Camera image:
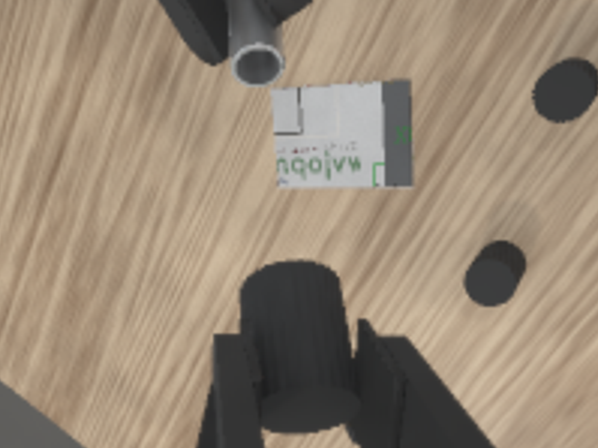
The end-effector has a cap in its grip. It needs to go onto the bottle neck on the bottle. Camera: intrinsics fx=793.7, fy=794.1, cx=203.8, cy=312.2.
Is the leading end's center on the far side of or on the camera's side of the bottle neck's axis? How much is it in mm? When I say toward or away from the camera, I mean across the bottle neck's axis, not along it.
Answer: Far side, 0.5 mm
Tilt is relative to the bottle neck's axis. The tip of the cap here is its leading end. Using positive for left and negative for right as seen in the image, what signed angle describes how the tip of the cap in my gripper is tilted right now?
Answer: 2°
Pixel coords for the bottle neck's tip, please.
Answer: (257, 67)
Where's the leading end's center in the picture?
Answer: (289, 289)
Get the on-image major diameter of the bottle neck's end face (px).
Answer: 55 px
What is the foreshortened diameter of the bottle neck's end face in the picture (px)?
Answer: 43 px
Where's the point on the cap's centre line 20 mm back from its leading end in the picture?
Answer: (302, 387)
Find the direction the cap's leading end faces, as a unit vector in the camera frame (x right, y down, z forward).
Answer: [-0.05, -0.84, 0.54]
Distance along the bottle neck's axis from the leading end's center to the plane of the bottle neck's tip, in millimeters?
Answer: 59.4 mm
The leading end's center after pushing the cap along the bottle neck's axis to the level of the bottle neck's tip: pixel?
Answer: (271, 67)
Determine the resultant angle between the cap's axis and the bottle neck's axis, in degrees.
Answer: 2°
